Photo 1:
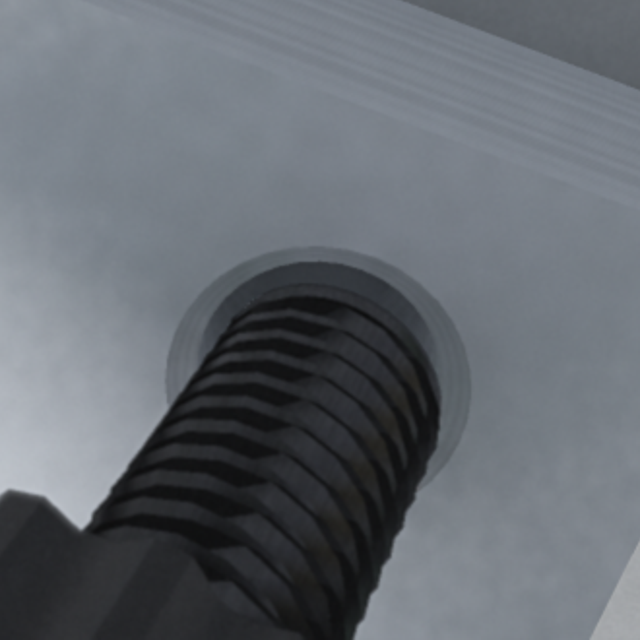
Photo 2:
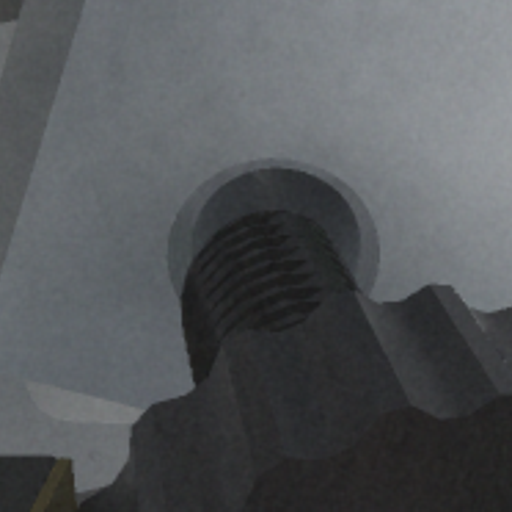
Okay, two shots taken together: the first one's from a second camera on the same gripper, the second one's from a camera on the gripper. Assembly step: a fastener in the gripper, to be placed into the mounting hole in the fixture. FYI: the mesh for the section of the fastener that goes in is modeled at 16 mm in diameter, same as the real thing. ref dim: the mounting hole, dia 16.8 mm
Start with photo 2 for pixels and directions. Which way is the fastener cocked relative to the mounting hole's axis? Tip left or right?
Left
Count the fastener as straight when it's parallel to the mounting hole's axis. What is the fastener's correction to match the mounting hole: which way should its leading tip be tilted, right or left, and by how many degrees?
Right, 16 degrees
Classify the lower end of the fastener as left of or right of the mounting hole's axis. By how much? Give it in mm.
Left, 0.4 mm
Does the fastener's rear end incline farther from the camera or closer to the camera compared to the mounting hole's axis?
Closer
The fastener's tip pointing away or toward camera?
away
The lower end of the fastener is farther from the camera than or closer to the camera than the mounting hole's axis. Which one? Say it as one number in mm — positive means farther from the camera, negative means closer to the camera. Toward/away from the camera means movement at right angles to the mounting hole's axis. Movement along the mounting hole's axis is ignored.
1.8
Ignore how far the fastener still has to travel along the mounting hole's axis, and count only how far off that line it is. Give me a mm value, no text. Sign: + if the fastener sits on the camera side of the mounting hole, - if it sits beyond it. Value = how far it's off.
-1.8
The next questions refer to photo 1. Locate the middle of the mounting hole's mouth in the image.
[317, 387]
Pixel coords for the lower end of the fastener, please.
[330, 384]
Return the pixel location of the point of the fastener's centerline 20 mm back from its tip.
[223, 575]
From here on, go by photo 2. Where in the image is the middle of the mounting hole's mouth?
[274, 256]
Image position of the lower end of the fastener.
[262, 285]
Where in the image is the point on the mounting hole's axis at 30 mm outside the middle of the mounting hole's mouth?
[220, 480]
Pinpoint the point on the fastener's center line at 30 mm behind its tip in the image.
[329, 475]
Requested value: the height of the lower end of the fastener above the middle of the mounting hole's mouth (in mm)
2.4 mm
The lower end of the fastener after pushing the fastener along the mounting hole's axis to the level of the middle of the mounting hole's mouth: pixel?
[265, 271]
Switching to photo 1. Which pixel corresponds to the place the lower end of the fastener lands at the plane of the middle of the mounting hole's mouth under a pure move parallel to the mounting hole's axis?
[330, 366]
